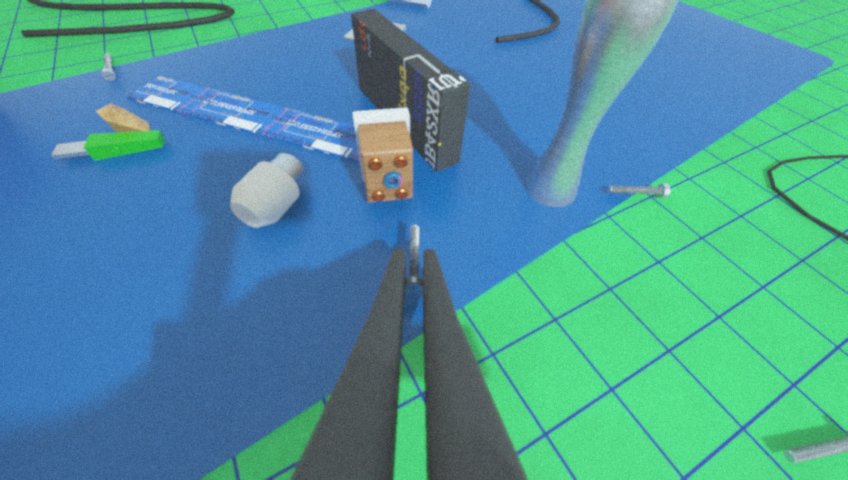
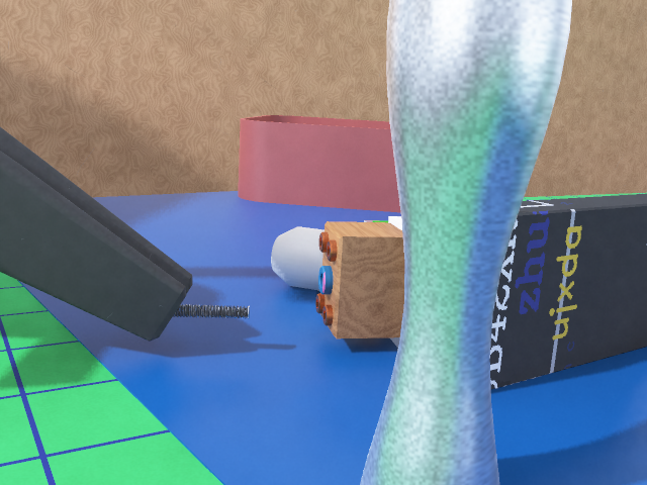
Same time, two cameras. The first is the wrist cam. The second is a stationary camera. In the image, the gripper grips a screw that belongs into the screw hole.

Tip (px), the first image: (414, 227)
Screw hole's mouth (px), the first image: (393, 182)
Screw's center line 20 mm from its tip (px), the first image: (414, 265)
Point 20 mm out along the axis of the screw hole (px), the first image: (398, 214)
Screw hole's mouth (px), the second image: (321, 280)
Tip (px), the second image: (249, 312)
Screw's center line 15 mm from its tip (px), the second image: (197, 311)
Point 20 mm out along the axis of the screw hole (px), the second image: (255, 280)
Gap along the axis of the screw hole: 22.1 mm
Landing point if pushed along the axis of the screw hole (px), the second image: (324, 311)
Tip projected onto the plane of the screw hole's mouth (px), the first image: (407, 192)
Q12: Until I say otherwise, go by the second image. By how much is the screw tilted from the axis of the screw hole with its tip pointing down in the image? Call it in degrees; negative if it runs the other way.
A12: 2
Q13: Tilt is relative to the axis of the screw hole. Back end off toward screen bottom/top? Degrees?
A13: Toward screen top, 2°
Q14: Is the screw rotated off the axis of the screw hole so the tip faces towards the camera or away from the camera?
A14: Towards
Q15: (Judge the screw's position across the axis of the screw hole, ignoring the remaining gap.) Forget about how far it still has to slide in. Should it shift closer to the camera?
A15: No
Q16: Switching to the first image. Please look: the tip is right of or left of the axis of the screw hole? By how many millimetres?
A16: 5.8 mm right
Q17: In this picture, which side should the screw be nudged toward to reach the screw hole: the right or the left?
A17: It should be nudged toward the left.
